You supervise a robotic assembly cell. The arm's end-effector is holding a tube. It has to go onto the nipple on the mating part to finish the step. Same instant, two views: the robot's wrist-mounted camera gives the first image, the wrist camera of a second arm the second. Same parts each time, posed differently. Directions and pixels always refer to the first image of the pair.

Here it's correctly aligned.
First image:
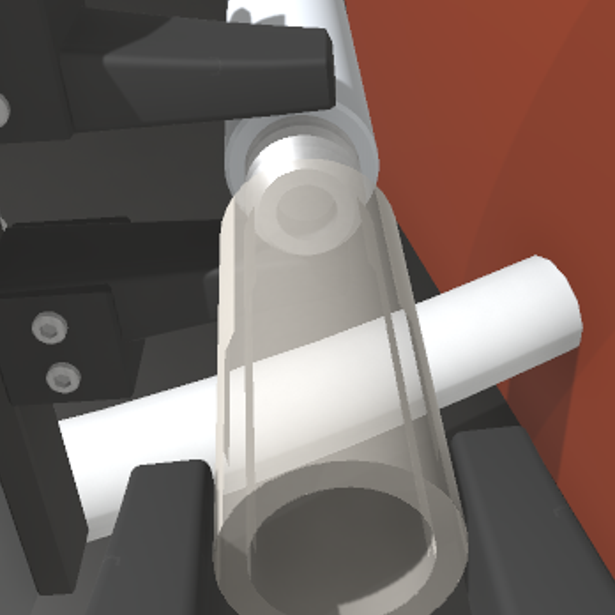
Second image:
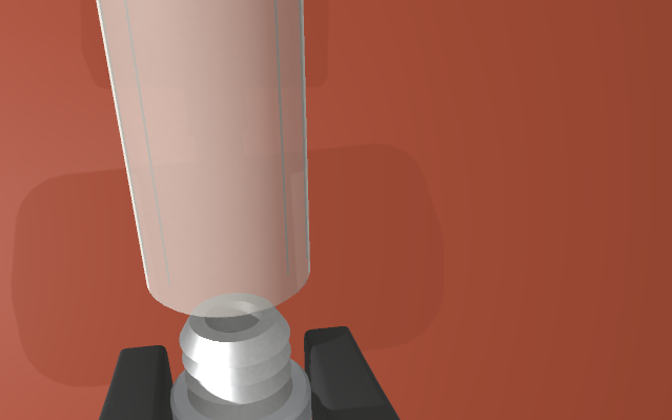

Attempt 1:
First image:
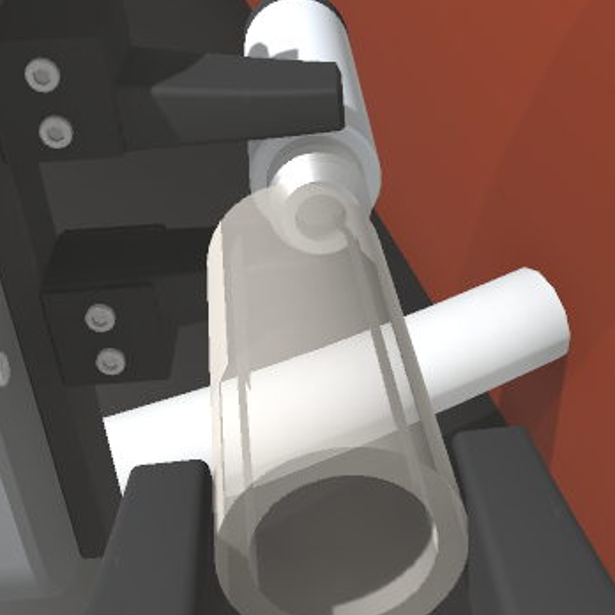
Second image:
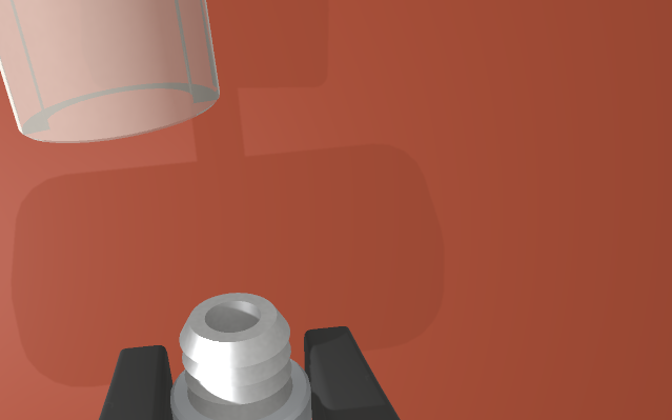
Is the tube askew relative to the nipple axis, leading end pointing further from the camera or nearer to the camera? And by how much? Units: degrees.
Further, 3.2 degrees
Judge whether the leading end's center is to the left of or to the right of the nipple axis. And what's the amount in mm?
Left, 4.0 mm
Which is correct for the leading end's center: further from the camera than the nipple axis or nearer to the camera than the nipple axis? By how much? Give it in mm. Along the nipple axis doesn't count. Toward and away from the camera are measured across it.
Nearer, 9.4 mm
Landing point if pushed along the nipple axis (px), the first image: (285,160)
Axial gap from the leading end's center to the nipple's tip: 29.6 mm

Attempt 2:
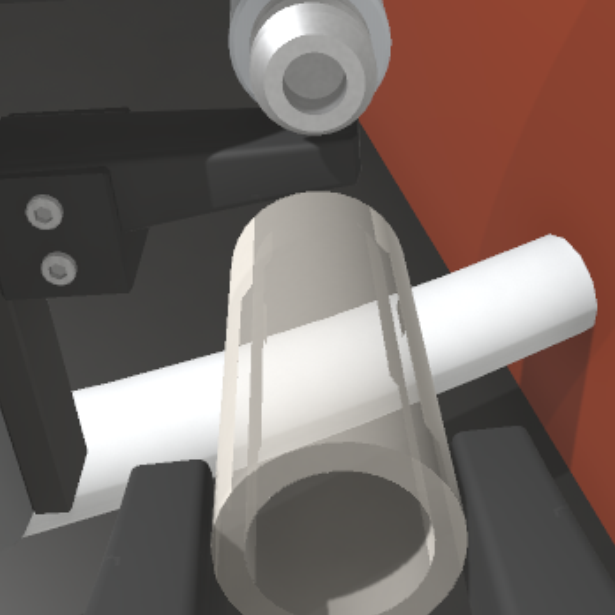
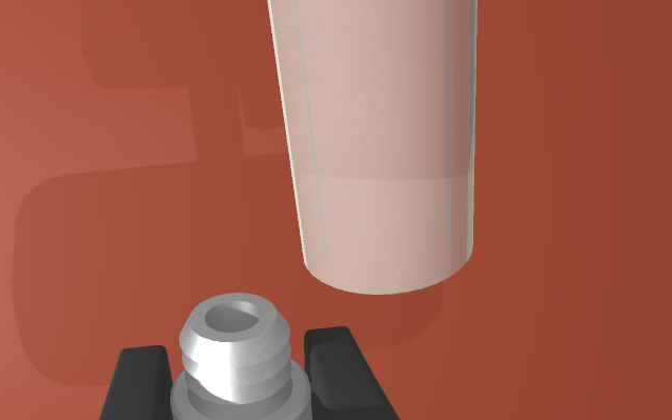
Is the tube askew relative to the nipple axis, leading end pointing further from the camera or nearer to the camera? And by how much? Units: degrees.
Further, 5.4 degrees
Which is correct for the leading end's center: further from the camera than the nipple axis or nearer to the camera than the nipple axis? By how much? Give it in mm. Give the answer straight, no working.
Further, 19.8 mm
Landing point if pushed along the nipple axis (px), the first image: (315,237)
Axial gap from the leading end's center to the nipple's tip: 8.7 mm

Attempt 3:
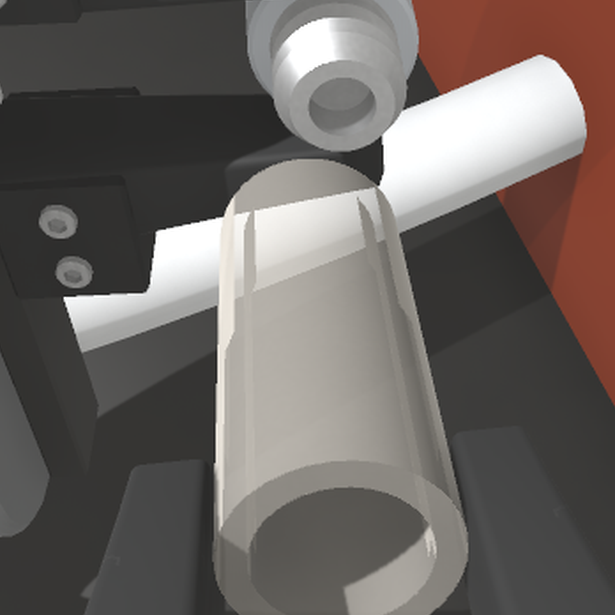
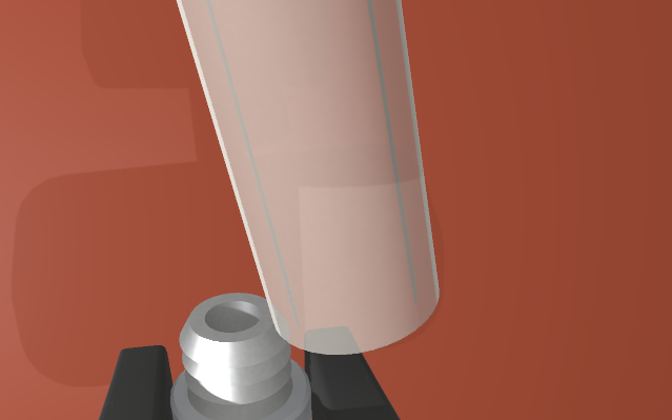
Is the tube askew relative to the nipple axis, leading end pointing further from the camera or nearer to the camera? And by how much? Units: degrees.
Further, 10.9 degrees
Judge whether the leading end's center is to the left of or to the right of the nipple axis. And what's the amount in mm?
Left, 5.4 mm
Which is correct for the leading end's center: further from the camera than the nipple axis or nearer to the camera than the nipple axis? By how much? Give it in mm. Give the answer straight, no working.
Further, 15.1 mm
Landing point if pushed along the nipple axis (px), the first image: (307,220)
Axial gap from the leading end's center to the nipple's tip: 3.6 mm

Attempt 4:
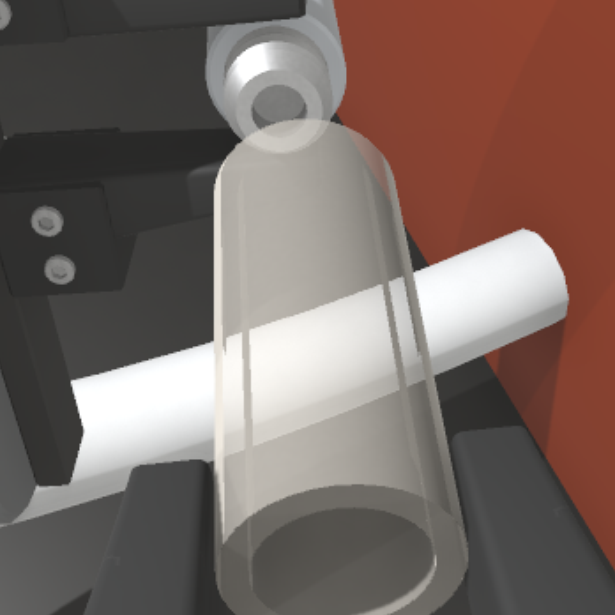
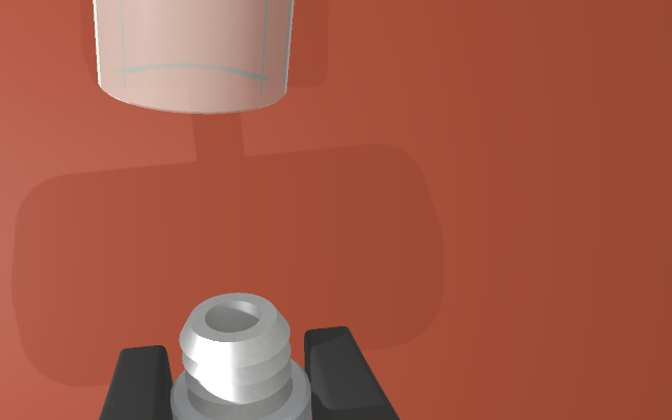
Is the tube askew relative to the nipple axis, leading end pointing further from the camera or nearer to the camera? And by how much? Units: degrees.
Nearer, 7.2 degrees
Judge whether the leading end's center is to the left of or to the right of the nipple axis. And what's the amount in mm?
Right, 2.3 mm
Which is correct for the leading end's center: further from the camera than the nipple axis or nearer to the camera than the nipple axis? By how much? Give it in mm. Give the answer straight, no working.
Nearer, 1.8 mm
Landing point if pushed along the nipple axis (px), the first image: (295,97)
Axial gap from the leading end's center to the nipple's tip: 29.6 mm

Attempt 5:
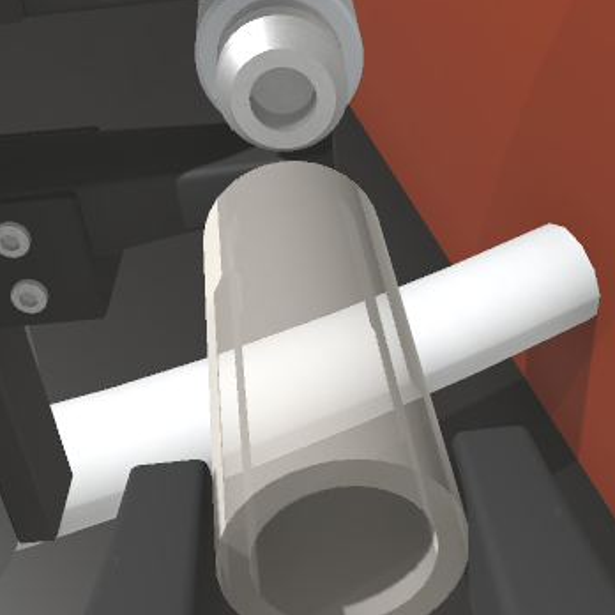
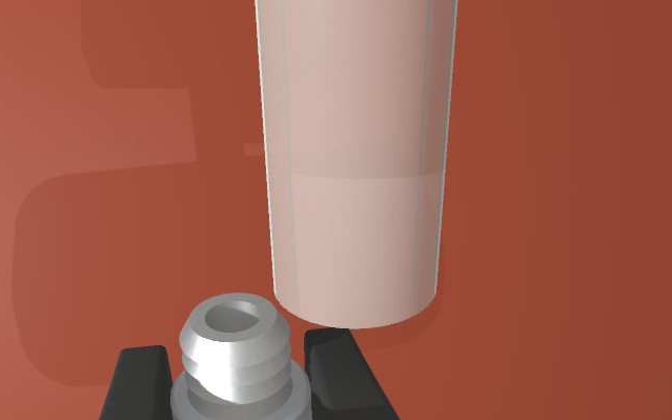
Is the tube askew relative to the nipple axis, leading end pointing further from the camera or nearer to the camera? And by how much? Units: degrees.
Further, 0.3 degrees
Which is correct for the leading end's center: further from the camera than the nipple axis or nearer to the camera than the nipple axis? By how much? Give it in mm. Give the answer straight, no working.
Further, 16.0 mm
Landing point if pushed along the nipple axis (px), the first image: (291,227)
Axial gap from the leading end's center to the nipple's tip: 3.5 mm
